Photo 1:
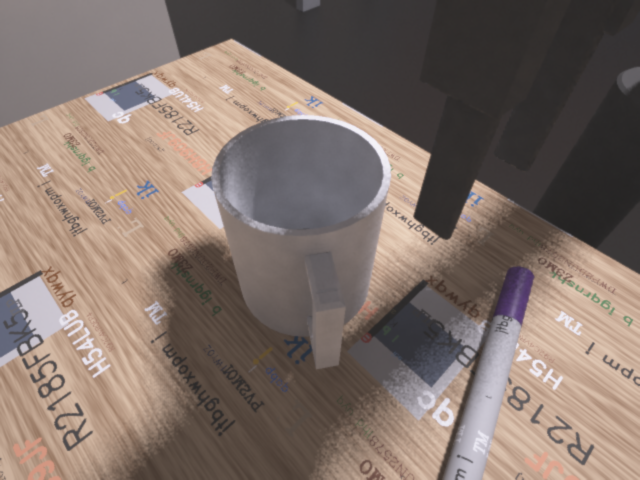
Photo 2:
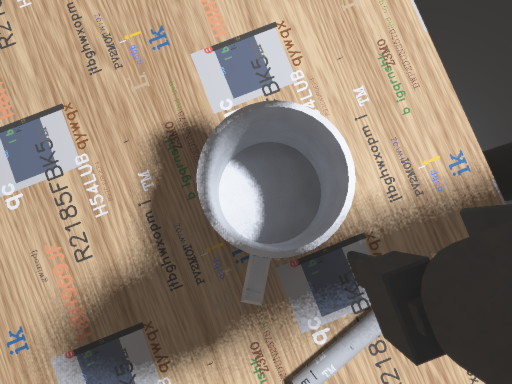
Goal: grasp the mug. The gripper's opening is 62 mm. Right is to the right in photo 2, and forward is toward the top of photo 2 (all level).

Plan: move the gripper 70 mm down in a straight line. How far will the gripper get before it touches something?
All the way
